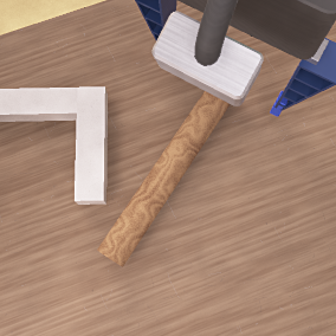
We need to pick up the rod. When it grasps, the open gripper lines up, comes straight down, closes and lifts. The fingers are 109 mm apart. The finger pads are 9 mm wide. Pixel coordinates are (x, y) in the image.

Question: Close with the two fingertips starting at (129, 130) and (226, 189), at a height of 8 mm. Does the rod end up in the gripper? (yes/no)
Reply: yes
